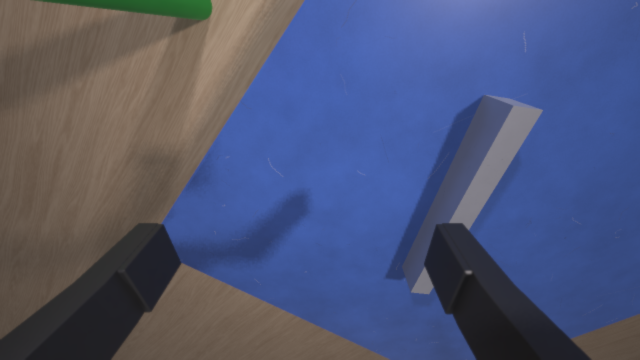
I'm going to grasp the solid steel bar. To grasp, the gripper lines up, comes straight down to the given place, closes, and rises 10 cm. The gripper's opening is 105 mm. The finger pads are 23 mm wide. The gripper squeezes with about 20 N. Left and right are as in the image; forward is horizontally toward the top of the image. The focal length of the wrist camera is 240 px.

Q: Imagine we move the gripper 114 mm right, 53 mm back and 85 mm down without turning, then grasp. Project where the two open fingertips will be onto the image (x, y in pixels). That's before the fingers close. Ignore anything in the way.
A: (386, 214) and (515, 214)

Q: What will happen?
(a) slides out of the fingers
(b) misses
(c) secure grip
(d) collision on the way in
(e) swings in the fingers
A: c

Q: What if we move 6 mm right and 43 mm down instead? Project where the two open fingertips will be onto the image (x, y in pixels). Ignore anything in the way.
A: (225, 187) and (410, 186)

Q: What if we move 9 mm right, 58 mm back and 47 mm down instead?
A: (247, 253) and (396, 253)

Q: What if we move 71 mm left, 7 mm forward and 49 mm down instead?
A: (94, 171) and (275, 170)

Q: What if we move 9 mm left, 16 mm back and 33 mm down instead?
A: (197, 220) and (383, 220)

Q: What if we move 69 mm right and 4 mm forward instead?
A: (340, 239) and (606, 240)

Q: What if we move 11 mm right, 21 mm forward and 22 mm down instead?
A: (209, 173) and (446, 172)

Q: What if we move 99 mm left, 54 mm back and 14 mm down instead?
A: (48, 289) and (225, 290)

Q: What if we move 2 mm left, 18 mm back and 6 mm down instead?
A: (188, 261) and (410, 262)
